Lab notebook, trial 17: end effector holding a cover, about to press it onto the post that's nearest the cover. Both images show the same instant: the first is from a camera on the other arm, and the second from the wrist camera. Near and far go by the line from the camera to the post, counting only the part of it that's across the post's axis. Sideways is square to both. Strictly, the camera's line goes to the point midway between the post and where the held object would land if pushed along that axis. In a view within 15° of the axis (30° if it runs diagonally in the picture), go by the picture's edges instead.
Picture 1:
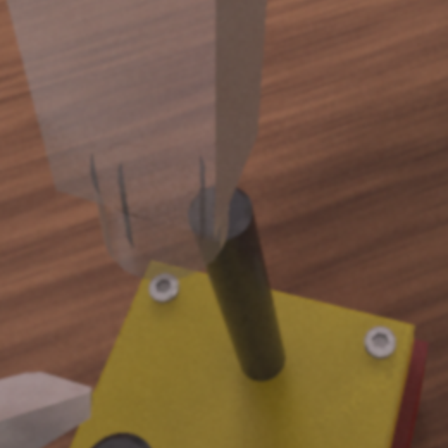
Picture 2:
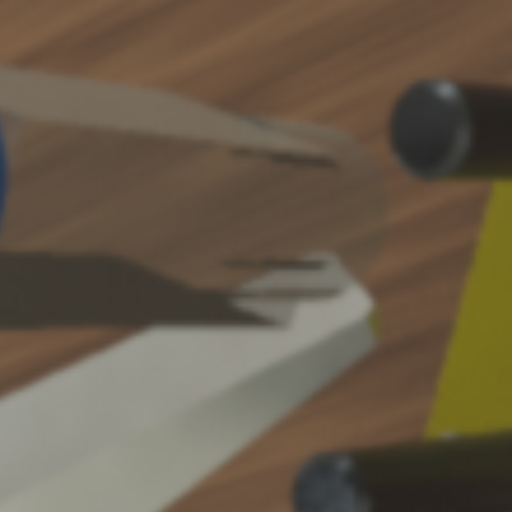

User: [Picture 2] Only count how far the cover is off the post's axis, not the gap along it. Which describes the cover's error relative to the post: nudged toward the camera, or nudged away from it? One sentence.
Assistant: It's nudged away from the camera.
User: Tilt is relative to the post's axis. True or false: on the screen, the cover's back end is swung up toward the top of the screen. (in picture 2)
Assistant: True
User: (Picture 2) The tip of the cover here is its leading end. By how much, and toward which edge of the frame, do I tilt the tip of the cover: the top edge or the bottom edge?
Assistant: 2.5° toward the top edge
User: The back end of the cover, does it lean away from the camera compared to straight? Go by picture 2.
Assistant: No
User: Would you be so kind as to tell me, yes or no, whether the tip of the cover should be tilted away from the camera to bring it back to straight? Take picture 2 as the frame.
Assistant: No
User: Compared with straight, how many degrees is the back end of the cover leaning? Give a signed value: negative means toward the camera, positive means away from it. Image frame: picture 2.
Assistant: -8.4°
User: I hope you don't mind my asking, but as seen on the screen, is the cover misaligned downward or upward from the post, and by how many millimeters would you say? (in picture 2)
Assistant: Downward, 7.3 mm
